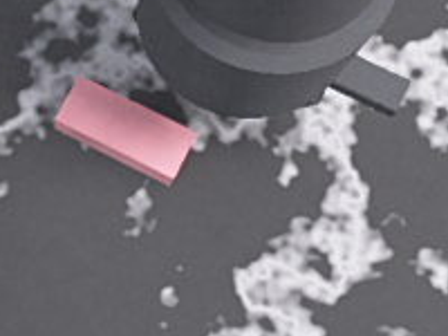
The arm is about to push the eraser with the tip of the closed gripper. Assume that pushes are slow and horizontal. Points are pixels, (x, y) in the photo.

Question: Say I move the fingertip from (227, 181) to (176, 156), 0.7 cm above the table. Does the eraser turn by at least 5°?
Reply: No

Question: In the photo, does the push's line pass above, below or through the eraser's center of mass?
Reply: Through it

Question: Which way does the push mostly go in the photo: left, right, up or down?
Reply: left
